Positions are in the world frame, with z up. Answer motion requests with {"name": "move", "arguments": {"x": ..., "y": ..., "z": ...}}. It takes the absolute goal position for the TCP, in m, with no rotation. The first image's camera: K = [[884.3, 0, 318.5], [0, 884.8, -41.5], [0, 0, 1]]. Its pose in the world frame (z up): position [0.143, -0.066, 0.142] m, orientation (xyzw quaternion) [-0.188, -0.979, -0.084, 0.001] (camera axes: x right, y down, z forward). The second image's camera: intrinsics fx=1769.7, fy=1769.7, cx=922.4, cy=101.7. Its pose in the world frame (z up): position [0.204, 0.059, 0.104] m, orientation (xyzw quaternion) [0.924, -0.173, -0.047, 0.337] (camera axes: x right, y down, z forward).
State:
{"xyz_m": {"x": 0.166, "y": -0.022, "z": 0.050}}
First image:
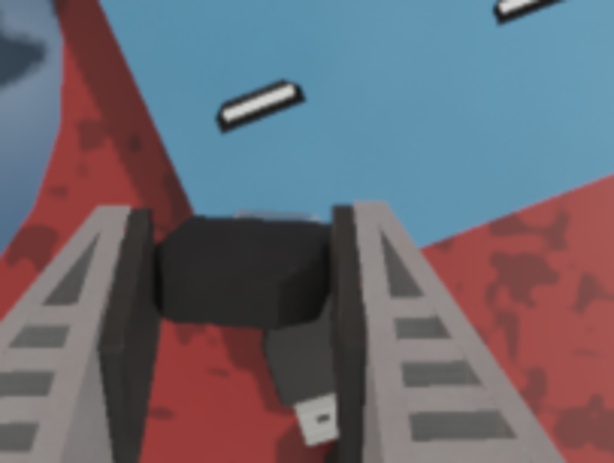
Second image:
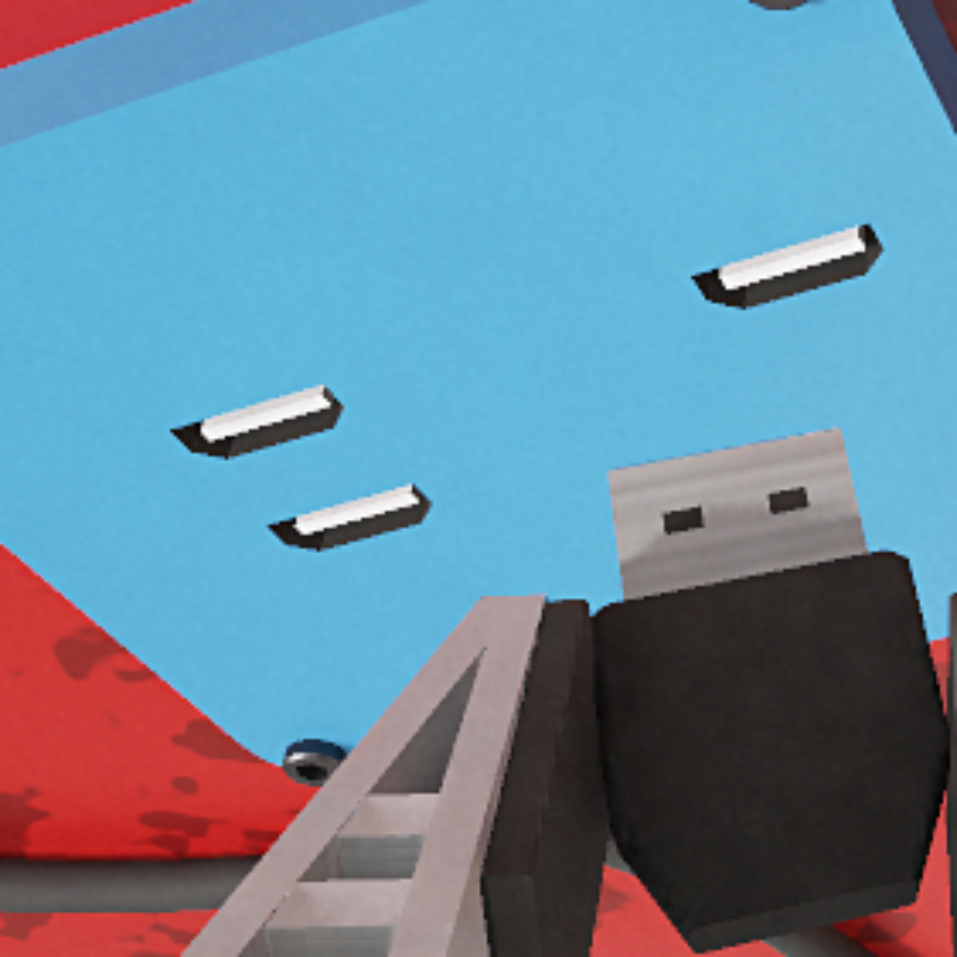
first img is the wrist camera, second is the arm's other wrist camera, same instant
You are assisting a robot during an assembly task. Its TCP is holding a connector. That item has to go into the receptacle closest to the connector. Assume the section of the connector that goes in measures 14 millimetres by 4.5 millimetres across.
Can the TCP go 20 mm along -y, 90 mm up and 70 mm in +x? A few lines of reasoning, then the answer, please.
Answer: Now at {"x": 0.166, "y": -0.022, "z": 0.050}
Move by {"x": 0.070, "y": -0.020, "z": 0.090}
x: 0.166 + 0.070 = 0.236
y: -0.022 - 0.020 = -0.042
z: 0.050 + 0.090 = 0.140
Answer: {"name": "move", "arguments": {"x": 0.236, "y": -0.042, "z": 0.140}}
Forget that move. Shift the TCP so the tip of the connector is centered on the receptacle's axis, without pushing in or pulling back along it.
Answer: {"name": "move", "arguments": {"x": 0.166, "y": -0.031, "z": 0.050}}
